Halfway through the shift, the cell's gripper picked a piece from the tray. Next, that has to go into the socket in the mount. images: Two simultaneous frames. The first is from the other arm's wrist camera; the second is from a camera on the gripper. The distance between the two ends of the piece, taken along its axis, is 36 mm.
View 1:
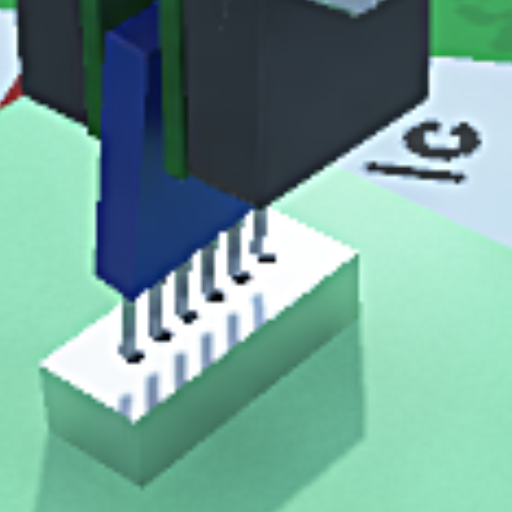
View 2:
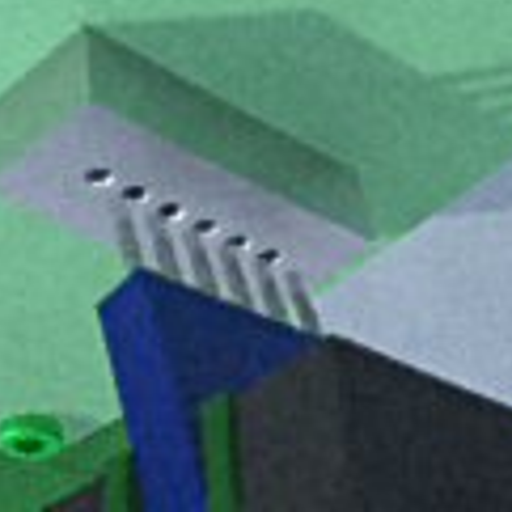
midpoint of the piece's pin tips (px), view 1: (193, 300)
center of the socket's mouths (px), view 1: (202, 306)
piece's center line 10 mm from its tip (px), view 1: (200, 220)
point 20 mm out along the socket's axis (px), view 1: (186, 124)
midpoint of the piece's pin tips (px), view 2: (208, 242)
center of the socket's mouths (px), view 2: (187, 220)
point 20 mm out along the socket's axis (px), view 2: (215, 446)
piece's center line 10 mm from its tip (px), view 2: (241, 337)
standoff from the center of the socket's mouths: 2 mm
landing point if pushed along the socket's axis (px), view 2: (205, 224)
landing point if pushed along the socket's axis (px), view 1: (194, 316)
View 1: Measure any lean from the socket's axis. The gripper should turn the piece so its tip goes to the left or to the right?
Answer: So the tip goes to the right.
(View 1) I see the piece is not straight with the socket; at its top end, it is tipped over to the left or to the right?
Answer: It is tipped to the right.
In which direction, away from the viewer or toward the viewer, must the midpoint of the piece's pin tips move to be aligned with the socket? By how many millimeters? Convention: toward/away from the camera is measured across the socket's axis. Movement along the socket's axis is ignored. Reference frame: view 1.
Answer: 1 mm away
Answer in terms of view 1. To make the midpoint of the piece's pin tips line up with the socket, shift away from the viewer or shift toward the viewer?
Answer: away
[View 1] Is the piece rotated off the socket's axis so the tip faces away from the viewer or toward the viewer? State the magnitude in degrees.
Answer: 8° away
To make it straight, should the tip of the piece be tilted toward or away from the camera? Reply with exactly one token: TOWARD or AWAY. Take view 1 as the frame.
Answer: TOWARD
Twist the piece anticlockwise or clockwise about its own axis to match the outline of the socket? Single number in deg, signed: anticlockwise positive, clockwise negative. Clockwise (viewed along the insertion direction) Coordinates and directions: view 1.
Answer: -2
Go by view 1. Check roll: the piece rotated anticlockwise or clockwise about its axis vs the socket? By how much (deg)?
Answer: 2° anticlockwise
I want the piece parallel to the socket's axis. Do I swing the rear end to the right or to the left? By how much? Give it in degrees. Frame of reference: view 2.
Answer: 8° left
